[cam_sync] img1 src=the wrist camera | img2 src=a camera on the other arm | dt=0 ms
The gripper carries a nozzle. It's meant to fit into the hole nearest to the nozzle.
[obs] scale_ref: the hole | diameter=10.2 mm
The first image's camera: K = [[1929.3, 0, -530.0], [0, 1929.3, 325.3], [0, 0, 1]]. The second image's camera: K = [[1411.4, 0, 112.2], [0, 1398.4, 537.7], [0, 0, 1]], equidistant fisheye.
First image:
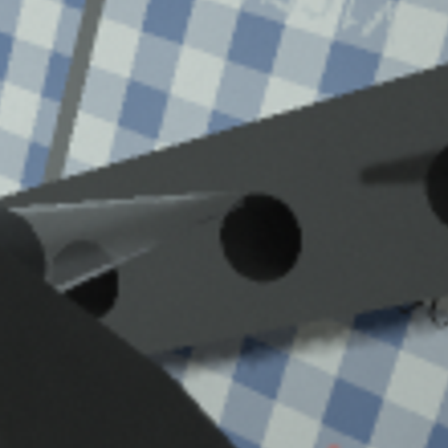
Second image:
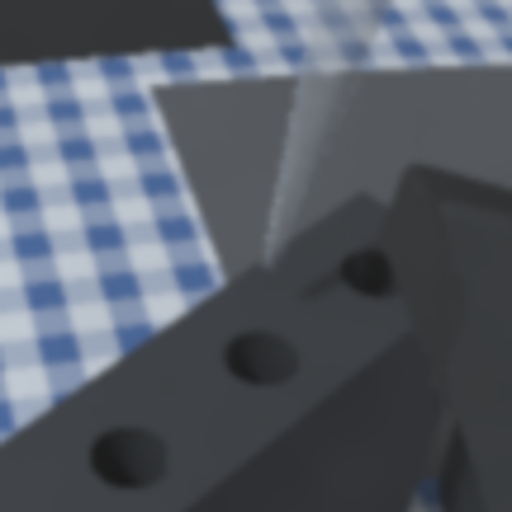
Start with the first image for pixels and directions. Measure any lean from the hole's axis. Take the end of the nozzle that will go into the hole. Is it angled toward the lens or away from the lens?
Away from the lens

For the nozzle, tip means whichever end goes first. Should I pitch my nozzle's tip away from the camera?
No.

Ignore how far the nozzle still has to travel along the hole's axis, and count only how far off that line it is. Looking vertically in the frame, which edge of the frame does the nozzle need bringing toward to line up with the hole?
The bottom edge

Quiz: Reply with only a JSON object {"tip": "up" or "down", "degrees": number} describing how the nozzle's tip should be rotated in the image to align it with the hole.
{"tip": "down", "degrees": 2}

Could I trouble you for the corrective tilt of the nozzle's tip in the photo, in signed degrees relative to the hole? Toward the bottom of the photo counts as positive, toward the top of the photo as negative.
+2°

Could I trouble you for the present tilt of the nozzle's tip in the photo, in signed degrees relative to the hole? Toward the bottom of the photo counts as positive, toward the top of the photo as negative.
-2°

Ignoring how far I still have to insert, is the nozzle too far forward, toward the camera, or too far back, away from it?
It's too far forward.
